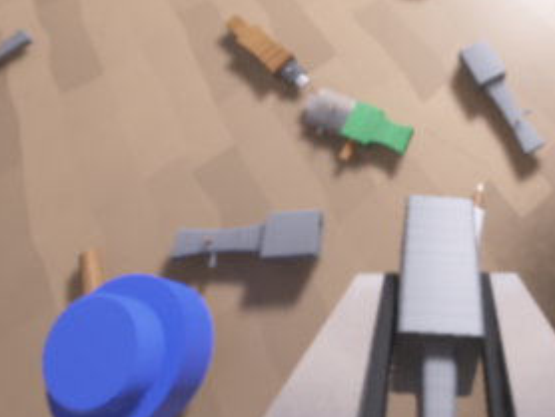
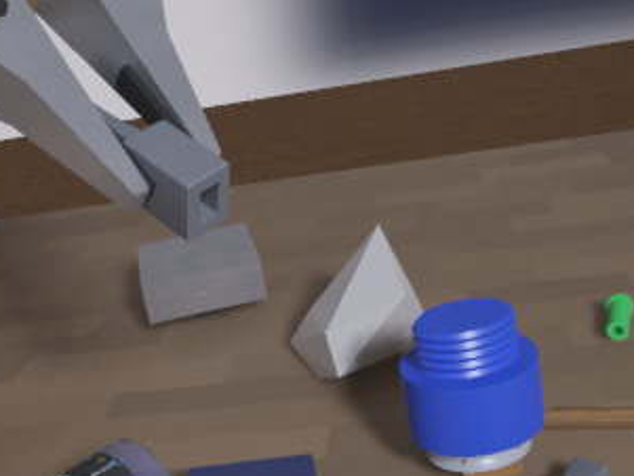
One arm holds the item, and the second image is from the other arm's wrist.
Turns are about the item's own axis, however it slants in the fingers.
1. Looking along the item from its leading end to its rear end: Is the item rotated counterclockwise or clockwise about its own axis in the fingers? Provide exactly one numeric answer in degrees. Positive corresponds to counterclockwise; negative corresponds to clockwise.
6
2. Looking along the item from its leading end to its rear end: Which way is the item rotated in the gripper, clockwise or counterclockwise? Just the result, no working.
counterclockwise
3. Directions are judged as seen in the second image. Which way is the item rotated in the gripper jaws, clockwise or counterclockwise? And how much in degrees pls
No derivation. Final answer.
6 deg counterclockwise
